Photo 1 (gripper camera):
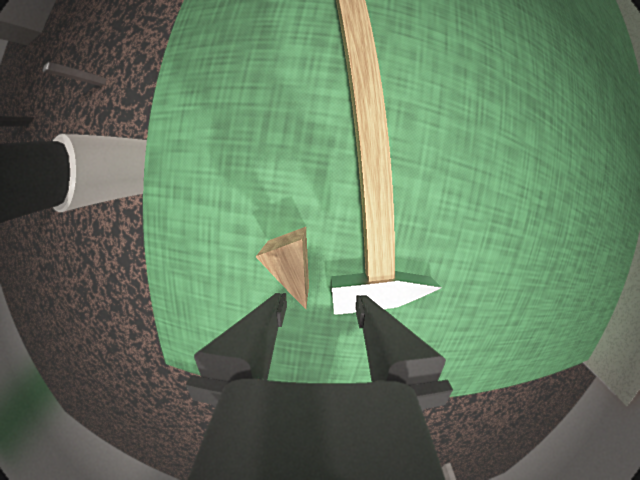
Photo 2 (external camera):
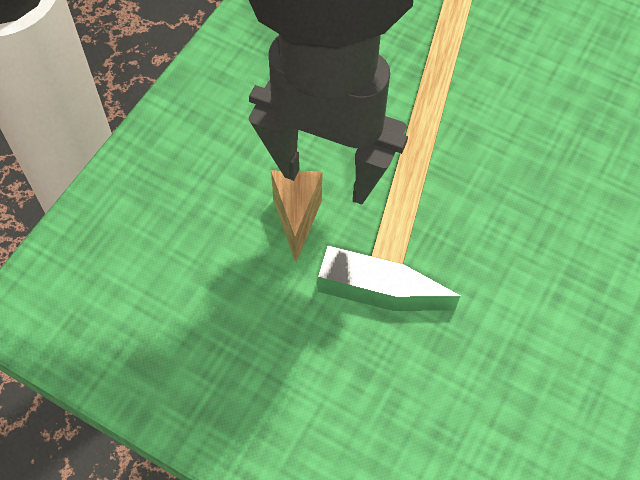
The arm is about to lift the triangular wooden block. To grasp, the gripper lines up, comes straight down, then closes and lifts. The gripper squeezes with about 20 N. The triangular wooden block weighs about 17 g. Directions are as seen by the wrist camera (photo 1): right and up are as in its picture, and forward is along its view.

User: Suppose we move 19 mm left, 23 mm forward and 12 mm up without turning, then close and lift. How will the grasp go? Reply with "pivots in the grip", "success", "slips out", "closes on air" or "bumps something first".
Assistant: closes on air
